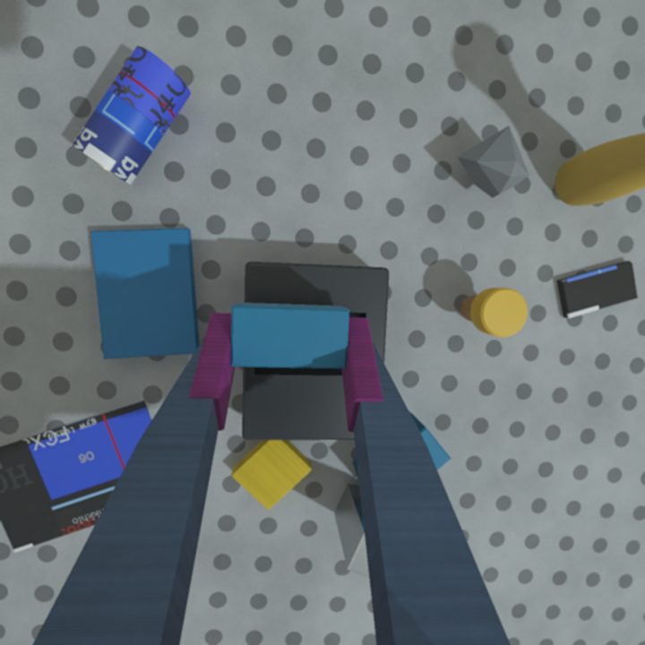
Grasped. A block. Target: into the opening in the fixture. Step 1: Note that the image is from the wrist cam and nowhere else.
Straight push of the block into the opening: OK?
No. Move the block 9.5 mm right and 7.5 mm down in the image. Then guide it straight in.
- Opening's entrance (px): (310, 343)
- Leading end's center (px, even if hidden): (290, 330)
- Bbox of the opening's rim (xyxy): [254, 309, 366, 376]
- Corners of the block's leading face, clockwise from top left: (241, 304), (339, 307), (337, 355), (240, 353)
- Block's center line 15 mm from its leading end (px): (290, 335)
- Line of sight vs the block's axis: 7.0 deg
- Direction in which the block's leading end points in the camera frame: [-0.08, -0.10, 0.99]
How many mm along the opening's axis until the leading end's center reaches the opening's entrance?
Hard to tell from nearly end-on: about 5 to 24 mm. A look from the side would help.
